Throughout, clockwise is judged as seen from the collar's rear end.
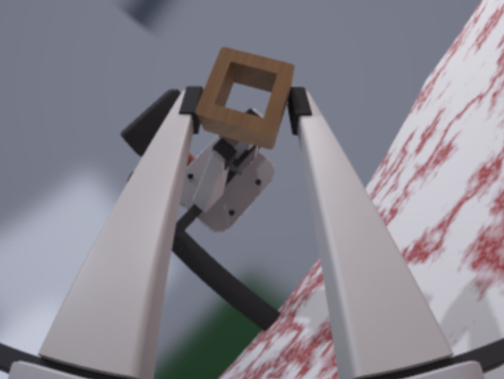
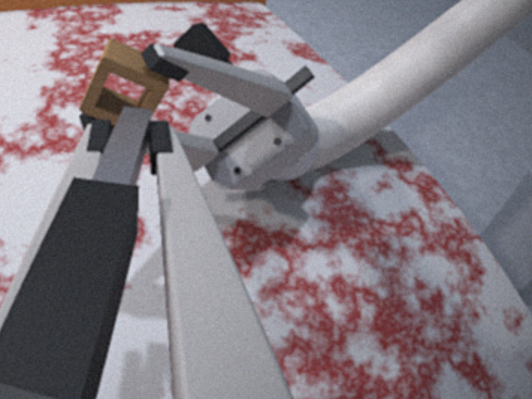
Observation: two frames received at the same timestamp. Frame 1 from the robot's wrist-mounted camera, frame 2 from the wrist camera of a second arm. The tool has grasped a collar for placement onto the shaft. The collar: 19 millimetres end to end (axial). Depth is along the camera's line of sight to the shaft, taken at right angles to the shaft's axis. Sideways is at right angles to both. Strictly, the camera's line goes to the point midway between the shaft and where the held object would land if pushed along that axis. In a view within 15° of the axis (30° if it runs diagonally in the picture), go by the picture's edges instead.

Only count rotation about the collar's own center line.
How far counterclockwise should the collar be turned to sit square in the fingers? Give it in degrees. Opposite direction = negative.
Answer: 17
